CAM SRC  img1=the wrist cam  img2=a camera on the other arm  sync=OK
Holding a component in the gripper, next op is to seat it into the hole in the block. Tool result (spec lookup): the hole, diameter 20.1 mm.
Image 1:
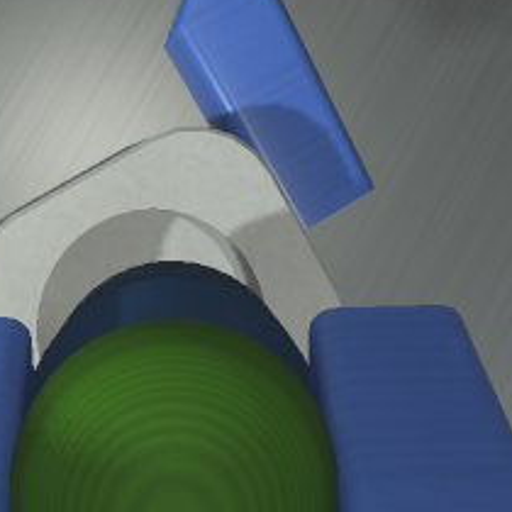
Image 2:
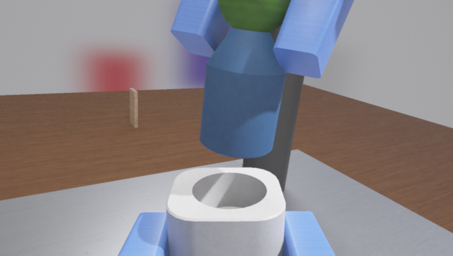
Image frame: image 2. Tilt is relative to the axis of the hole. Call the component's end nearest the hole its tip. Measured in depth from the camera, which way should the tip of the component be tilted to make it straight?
Toward the camera
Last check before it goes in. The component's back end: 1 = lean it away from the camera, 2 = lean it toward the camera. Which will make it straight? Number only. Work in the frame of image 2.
1
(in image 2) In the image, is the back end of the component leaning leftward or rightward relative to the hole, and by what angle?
Rightward, 7°
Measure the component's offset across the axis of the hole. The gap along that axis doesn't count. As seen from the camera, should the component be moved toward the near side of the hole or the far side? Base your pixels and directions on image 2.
near
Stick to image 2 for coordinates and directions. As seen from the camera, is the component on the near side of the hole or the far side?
far
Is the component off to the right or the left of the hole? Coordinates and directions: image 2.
It's off to the right.
